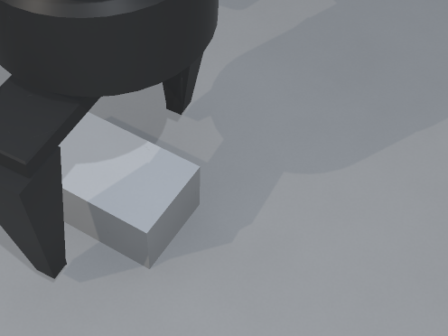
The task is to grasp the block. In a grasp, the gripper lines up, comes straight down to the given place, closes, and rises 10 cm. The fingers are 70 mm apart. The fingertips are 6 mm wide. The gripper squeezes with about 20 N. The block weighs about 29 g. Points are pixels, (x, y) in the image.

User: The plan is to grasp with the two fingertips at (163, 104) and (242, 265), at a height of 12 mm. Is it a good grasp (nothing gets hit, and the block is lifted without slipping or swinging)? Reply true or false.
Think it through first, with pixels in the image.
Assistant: Way in: clear.
The fingers overlap it by 8 mm from their tips.
They only catch its edge, so the first finger pushes it aside.
Answer: false
